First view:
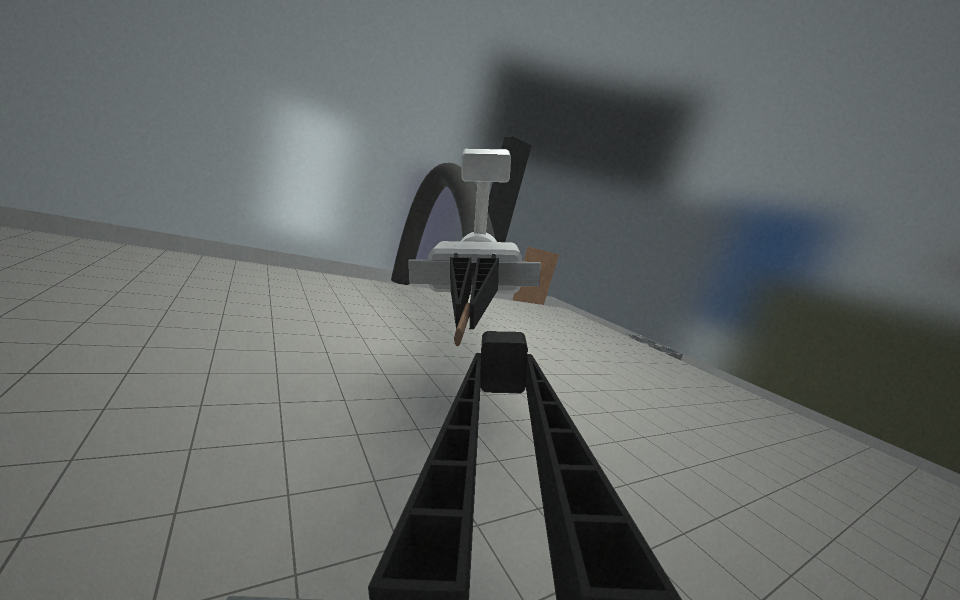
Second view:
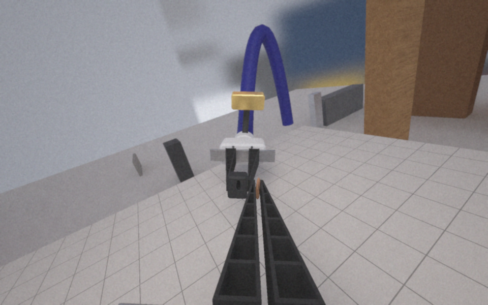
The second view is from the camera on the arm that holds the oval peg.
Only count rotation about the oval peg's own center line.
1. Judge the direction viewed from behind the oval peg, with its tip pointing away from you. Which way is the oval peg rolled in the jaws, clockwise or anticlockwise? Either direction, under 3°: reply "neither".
Anticlockwise
